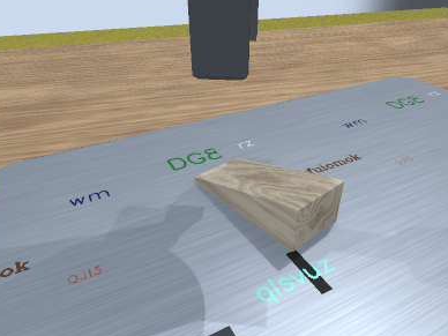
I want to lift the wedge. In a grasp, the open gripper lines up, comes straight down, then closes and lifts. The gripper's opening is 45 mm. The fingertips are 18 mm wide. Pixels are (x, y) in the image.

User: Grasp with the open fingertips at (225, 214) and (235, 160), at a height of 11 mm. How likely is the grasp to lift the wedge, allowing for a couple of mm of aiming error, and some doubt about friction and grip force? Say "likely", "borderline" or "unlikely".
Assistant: unlikely
